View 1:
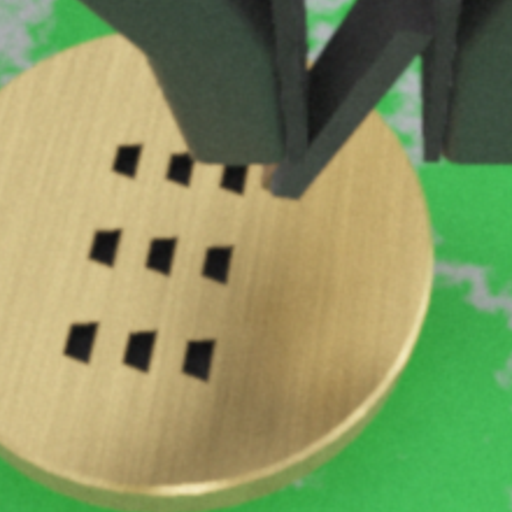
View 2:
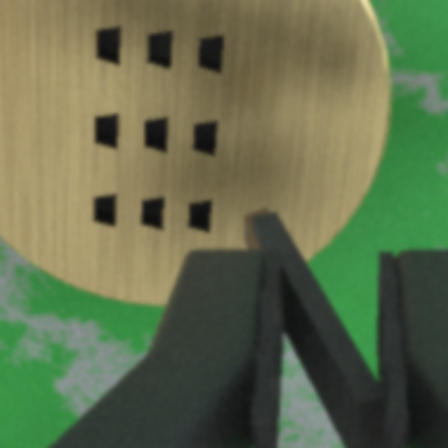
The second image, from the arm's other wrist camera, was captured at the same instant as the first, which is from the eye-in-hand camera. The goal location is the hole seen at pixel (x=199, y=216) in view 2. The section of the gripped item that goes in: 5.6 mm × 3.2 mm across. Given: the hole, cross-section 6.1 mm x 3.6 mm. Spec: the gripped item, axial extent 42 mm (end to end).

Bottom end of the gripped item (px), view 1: (274, 175)
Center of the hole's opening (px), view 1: (198, 358)
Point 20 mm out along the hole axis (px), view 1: (196, 291)
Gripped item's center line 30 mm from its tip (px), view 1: (366, 51)
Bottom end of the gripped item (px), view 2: (254, 226)
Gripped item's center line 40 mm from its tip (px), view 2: (363, 419)
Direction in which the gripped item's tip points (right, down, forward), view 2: [-0.34, -0.55, 0.76]
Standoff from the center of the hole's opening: 27 mm
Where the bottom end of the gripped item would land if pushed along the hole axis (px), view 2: (248, 147)
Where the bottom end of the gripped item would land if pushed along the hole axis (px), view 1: (266, 277)
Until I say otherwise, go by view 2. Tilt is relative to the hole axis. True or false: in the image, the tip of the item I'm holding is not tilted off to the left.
False
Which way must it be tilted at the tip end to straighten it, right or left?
right
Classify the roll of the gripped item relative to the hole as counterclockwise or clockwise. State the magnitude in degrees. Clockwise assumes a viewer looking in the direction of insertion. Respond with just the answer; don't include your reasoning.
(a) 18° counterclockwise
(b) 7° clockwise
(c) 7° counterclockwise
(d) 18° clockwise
c
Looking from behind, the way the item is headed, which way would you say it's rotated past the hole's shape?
Counterclockwise.
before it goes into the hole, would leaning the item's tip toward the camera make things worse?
yes
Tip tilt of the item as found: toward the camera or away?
As found, the tip is tilted 6° toward the camera.
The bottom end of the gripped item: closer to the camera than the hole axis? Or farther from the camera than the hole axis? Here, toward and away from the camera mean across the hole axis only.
Closer
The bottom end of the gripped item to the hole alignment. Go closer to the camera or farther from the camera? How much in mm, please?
Farther, 12 mm
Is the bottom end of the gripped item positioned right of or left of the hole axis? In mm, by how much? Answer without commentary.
Right, 8 mm
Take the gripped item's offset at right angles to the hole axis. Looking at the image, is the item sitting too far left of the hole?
No
